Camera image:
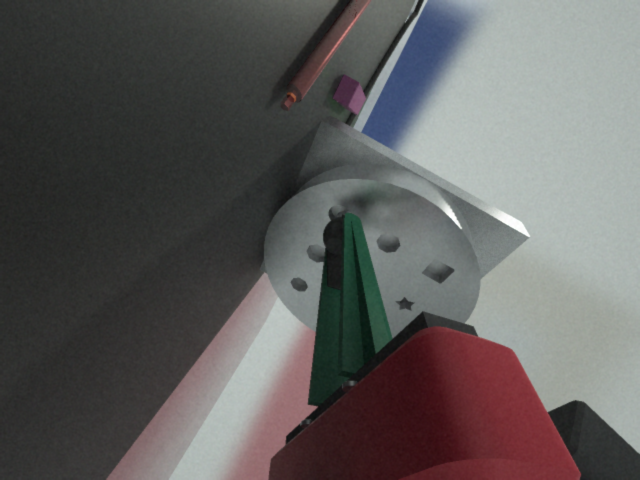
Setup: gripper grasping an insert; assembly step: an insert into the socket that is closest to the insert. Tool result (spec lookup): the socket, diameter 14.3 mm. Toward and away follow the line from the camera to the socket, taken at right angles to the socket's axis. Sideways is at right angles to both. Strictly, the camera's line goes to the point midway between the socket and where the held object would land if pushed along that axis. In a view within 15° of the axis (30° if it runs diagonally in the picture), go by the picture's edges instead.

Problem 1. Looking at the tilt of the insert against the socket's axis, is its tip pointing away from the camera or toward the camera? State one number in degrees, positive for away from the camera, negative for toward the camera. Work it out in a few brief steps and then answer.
If it were straight, the insert would be seen about 31° from end-on
It's seen about 31° from end-on
Its rear end leans 31 - 31 = 0°
Final answer: 0

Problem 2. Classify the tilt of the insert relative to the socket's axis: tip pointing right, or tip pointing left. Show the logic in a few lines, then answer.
Tip at [345, 218]
30 mm back along its center line: [336, 245]
If it were straight, that would be at [332, 243]
The difference has a component of 3.8 px right
At about 1.81 px/mm, that's 3.8 / 1.81 = 2.1 mm
Its rear end leans asin(2.1 / 30) = 4° that way, so its tip points left
Final answer: left

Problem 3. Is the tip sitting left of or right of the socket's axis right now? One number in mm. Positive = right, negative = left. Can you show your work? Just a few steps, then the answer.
Tip at [345, 218], socket at [339, 215]
Gap along the axis ≈ 0.6 mm
Pushed straight in, it lands at [345, 218]
Its miss has a component of 7.6 px right
Scale that way ≈ 1.56 px/mm
Offset = 7.6 / 1.56 = 4.9 mm
Final answer: 4.9
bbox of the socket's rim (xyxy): [328, 204, 349, 224]
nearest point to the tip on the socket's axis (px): [338, 215]
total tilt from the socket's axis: 4°
